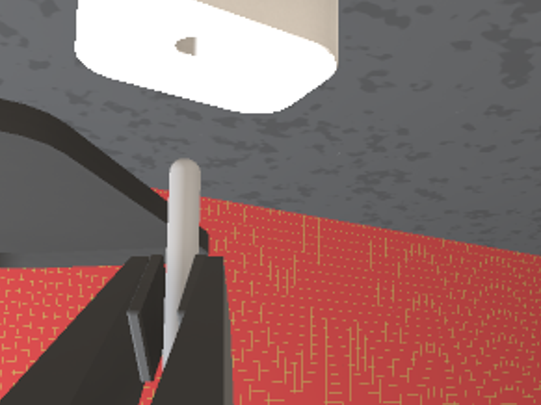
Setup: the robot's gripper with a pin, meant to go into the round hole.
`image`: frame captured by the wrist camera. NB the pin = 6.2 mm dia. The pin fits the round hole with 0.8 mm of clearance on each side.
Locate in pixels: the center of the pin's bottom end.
(185, 159)
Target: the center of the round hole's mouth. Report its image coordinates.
(195, 47)
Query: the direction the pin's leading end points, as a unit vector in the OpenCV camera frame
[0.00, -0.99, 0.15]
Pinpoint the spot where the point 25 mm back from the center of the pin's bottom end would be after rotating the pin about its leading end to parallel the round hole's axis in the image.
(181, 280)
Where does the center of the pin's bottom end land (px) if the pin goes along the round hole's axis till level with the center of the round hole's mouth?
(189, 43)
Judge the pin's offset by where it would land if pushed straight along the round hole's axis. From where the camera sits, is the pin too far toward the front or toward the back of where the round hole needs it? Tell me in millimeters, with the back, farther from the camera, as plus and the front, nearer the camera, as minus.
-1.6 mm
